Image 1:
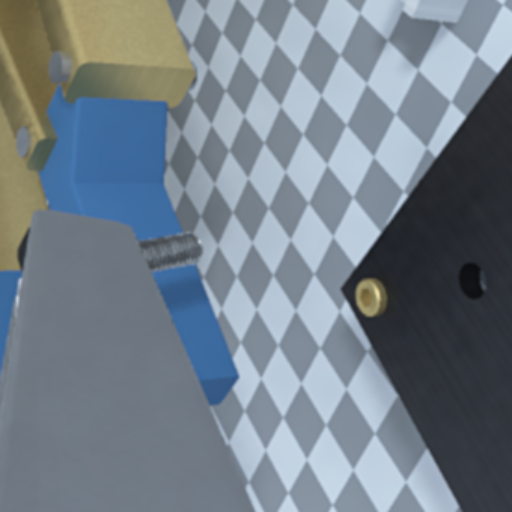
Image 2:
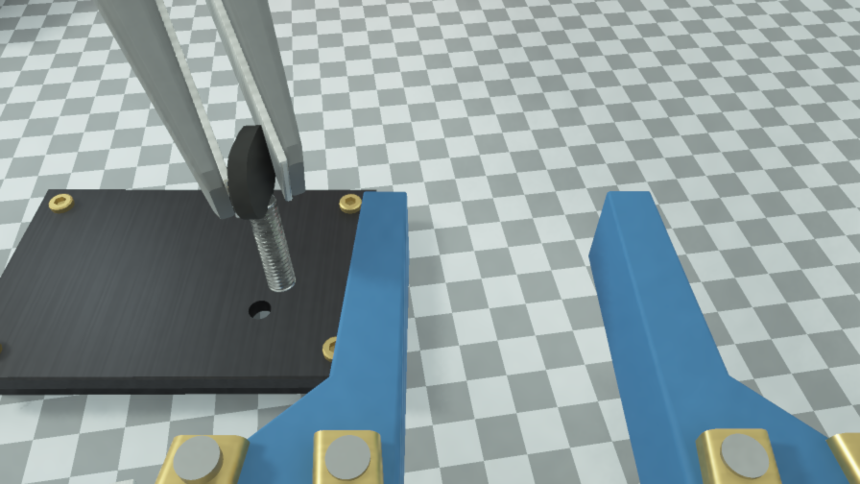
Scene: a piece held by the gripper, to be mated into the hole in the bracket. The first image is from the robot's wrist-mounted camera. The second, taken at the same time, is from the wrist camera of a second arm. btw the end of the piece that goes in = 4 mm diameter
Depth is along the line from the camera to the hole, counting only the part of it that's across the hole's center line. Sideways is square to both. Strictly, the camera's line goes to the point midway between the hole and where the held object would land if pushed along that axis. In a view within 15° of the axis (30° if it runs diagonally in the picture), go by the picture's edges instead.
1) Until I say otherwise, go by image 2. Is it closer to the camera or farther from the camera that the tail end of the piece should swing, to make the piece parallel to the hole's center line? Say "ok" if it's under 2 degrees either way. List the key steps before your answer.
Tip at [282, 283]
20 mm back along its center line: [250, 164]
If it were straight, that would be at [254, 183]
The difference has a component of 21.9 px farther from the camera
At about 5.54 px/mm, that's 21.9 / 5.54 = 4.0 mm
Its tail end leans asin(4.0 / 20) = 12° that way, so its tip points closer to the camera
Answer: Closer
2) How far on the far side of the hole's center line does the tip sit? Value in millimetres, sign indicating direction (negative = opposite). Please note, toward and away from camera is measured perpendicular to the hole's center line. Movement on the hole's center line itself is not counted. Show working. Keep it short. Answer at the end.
Image 2: tip at [282, 283], hole at [259, 309]
Image 1: tip at [192, 247], hole at [472, 280]
Let g be the gap along the axis, d the offset away from image 2's camera, and s the offset to the right in image 2
s ≈ 4.7 mm
In image 2 it looks 2.5 mm out along the axis: 0.6 g + 0.8 d - 0.02 s = 2.5
In image 1 it looks 32.8 mm out along the axis: 0.69 g - 0.61 d + 0.39 s = 32.8
Solving: g = 28.7 mm, d = -18.3 mm
Answer: -18.3
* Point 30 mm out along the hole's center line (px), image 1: [272, 291]
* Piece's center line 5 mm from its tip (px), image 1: [162, 253]
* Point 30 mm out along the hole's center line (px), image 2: [222, 202]
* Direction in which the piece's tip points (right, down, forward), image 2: [0.05, 0.78, 0.62]
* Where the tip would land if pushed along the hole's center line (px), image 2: [309, 379]
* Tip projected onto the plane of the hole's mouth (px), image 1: [369, 242]
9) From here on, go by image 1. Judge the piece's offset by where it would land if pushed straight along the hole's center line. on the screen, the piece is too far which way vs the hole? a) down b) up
b
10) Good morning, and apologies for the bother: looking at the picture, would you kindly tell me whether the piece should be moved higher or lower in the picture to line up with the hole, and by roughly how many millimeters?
Lower, by 5.3 mm
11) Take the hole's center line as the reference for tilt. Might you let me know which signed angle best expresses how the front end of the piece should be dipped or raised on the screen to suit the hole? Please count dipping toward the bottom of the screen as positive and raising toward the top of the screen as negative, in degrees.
+7°
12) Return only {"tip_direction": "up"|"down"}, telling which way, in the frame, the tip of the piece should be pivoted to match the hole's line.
{"tip_direction": "down"}
